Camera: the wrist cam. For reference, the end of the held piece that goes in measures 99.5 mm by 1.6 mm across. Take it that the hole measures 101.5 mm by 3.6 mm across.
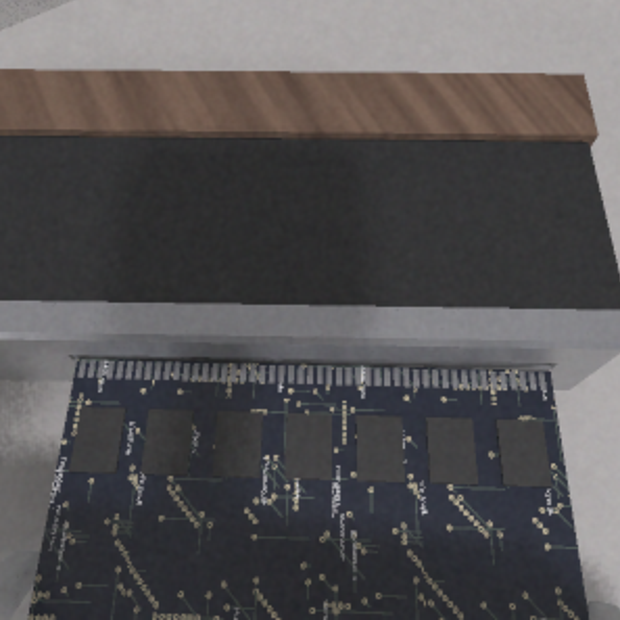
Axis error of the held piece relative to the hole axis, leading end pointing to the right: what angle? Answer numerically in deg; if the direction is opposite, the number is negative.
0.5
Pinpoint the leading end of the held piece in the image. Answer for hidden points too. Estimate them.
x=311, y=365
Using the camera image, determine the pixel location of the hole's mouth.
x=310, y=362
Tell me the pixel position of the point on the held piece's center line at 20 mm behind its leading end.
x=309, y=469
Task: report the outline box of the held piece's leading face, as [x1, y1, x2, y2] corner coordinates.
[89, 358, 537, 372]
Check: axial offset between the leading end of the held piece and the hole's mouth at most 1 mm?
Yes
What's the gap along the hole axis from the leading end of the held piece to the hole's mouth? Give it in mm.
0.6 mm
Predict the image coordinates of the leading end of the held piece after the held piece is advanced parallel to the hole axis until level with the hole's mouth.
x=311, y=362
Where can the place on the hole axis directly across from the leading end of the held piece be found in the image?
x=310, y=365
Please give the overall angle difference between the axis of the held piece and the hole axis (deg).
0.5
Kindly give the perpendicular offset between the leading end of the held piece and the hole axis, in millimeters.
0.3
